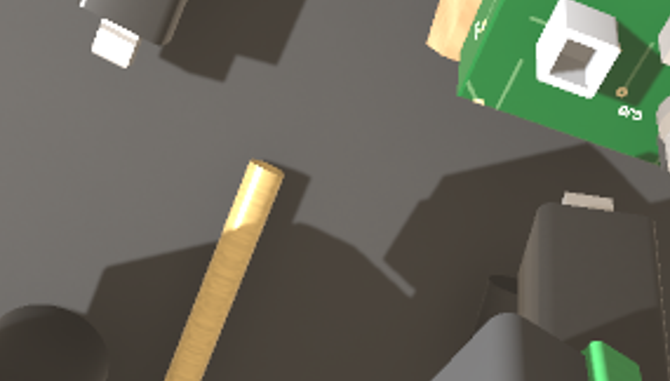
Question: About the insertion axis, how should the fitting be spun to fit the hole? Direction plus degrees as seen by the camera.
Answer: CW 12°
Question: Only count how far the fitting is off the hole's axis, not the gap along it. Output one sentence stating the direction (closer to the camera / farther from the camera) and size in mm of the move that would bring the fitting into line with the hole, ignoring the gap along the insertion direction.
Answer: Move it 1.0 mm closer to the camera.
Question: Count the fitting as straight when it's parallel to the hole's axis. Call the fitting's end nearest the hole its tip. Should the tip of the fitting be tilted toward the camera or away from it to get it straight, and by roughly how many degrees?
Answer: Away from the camera, 2°
